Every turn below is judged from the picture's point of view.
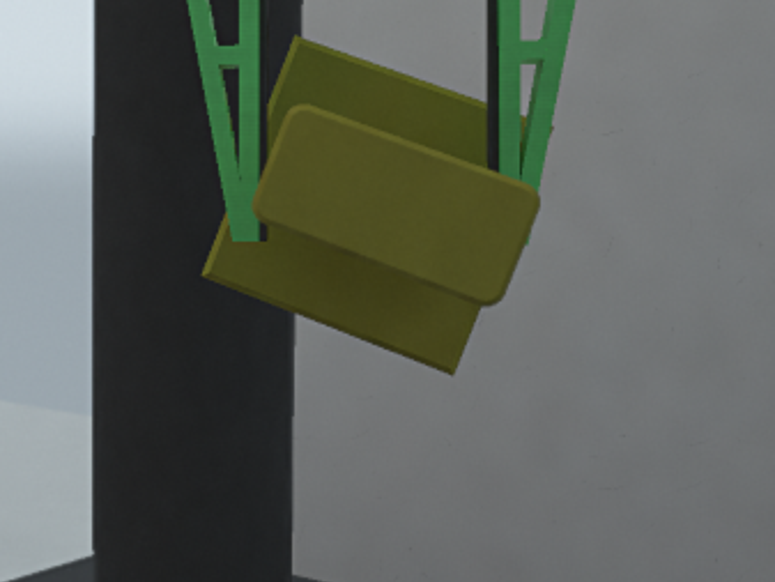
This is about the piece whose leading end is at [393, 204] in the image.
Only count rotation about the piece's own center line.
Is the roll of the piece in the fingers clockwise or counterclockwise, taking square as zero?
clockwise
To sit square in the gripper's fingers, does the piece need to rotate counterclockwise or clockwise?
counterclockwise
